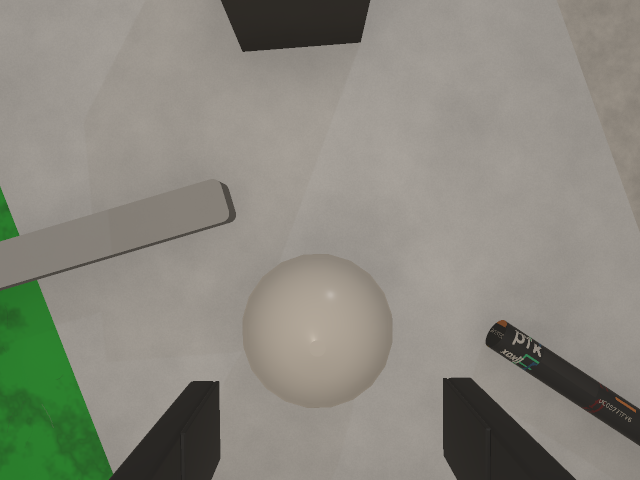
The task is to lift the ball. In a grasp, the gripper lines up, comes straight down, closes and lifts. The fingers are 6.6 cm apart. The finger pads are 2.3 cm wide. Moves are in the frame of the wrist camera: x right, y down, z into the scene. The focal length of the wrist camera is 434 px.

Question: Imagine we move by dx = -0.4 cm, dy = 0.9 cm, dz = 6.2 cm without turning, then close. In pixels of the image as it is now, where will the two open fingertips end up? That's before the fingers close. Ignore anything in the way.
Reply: (244, 382) and (394, 380)

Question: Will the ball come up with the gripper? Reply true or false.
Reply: true

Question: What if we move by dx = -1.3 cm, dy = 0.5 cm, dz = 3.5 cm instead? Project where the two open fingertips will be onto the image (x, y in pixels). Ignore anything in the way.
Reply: (208, 394) and (383, 391)

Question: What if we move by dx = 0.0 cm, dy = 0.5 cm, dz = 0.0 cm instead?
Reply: (219, 436) and (442, 433)

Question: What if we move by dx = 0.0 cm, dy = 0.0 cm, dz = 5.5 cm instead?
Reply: (250, 365) and (405, 363)

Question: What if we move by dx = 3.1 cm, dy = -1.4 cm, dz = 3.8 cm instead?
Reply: (322, 341) and (494, 339)
